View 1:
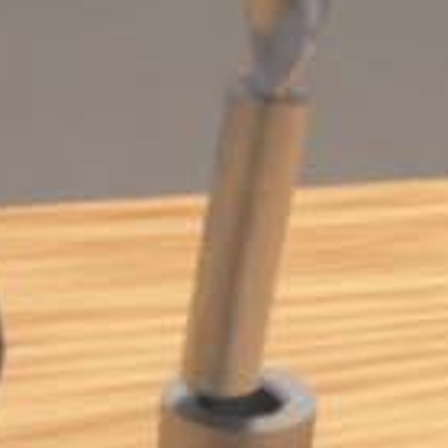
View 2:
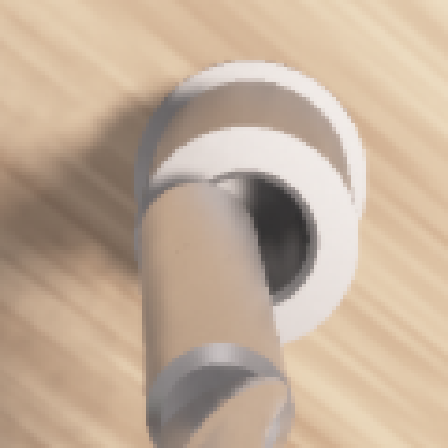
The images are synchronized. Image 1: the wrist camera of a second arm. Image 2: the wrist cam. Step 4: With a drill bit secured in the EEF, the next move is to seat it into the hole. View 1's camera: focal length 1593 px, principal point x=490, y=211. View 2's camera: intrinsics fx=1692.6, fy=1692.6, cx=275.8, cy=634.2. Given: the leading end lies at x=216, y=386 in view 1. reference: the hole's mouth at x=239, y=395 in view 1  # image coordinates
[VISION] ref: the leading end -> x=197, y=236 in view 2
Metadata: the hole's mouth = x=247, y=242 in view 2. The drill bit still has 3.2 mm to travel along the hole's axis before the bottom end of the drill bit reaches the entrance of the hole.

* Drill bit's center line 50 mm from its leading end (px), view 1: x=276, y=53
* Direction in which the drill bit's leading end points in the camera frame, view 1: [-0.21, 0.94, 0.26]
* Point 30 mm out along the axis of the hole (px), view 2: x=241, y=333
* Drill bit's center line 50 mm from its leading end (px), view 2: x=224, y=445
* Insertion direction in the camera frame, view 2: [0.00, -0.47, 0.88]
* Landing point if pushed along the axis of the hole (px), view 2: x=198, y=228
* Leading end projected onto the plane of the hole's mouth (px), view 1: x=215, y=405
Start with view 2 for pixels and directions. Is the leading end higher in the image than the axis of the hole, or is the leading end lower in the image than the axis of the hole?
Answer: Higher
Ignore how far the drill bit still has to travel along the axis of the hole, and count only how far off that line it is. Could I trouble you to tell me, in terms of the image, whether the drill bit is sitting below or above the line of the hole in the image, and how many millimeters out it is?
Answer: Above, 1 mm
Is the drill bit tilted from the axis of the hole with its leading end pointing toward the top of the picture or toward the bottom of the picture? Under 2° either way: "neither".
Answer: Up
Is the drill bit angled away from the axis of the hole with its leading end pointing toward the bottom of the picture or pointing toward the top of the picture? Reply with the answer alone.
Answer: Up
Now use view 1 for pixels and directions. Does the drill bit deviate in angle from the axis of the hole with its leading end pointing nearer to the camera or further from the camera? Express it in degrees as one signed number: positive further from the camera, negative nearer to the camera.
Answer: -3
